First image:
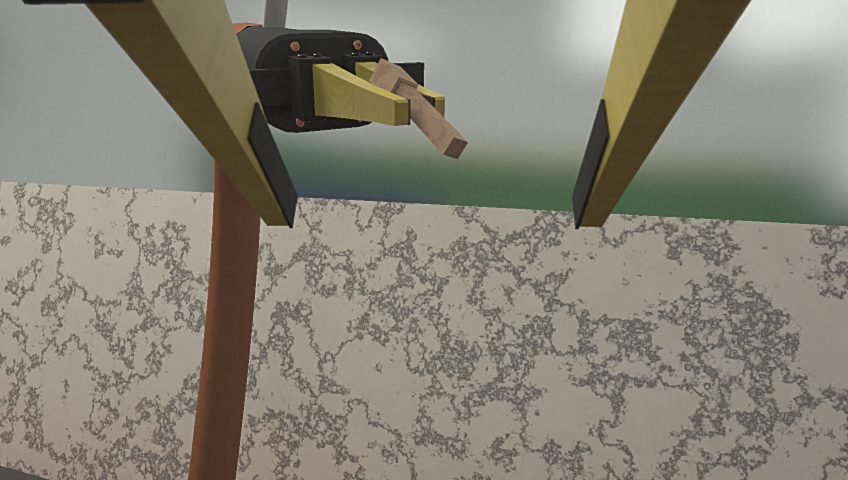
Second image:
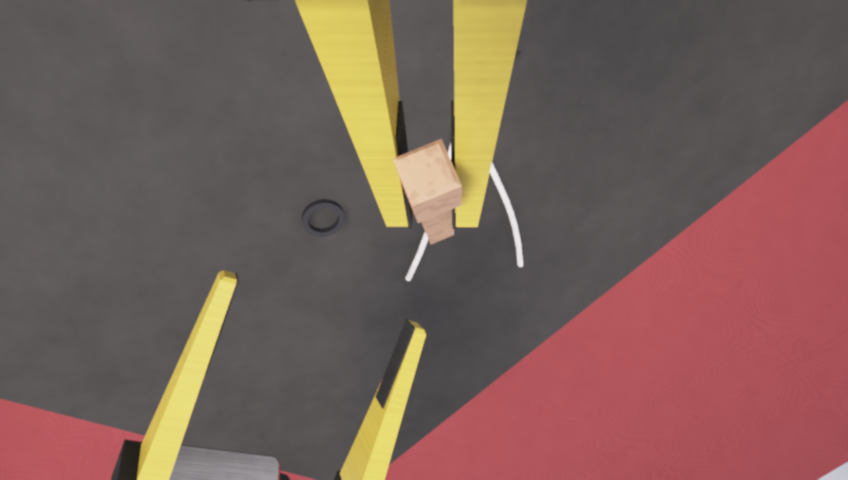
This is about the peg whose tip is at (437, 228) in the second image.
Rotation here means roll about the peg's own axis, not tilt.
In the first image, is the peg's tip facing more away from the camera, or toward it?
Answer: toward
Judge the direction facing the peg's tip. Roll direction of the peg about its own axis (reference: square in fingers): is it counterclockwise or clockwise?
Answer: clockwise
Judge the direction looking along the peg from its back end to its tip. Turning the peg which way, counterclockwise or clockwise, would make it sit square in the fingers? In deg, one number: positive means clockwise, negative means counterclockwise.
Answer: 23
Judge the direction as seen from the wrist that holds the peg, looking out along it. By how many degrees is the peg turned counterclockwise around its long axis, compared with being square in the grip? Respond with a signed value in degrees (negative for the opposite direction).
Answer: 23
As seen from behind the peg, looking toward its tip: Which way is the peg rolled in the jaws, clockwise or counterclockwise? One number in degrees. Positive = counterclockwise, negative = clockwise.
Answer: 23
